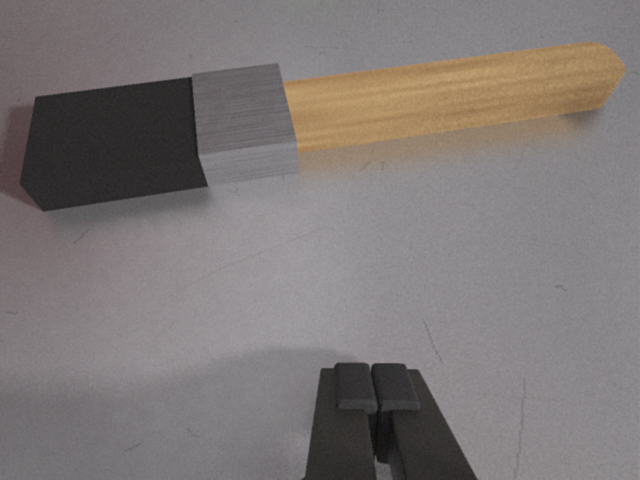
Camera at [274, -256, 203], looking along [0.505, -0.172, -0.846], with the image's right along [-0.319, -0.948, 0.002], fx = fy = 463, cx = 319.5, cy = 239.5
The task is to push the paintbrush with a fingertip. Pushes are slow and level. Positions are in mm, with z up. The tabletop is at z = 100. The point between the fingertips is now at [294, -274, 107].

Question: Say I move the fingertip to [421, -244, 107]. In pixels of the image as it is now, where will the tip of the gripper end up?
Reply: [143, 50]

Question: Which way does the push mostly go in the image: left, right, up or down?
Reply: up

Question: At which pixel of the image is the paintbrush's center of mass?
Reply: [304, 115]

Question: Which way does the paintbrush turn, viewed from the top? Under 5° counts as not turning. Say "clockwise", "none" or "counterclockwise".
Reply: clockwise
